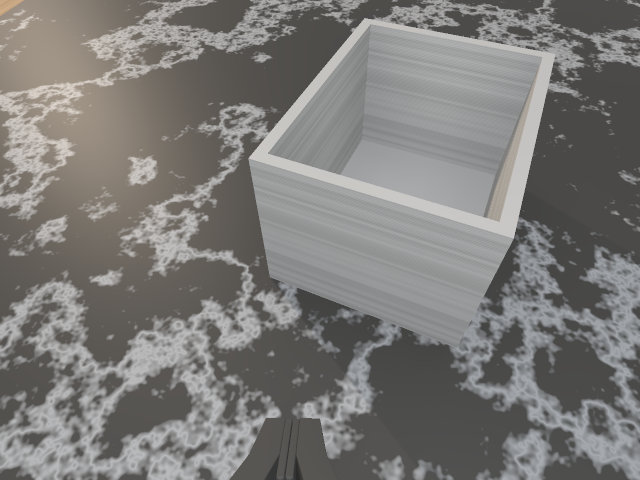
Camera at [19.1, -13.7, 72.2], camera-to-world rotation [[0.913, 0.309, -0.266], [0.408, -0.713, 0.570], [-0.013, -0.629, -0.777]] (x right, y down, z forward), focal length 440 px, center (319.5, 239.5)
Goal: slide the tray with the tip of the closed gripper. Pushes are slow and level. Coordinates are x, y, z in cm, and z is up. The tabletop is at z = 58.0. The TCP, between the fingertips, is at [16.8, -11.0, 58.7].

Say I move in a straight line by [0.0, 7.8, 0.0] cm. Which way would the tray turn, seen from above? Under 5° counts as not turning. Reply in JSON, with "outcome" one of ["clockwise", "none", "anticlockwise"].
{"outcome": "none"}

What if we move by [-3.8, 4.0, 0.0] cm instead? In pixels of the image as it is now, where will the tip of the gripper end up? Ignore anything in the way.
[246, 290]

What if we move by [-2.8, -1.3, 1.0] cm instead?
[177, 434]

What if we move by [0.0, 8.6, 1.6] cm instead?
[392, 205]
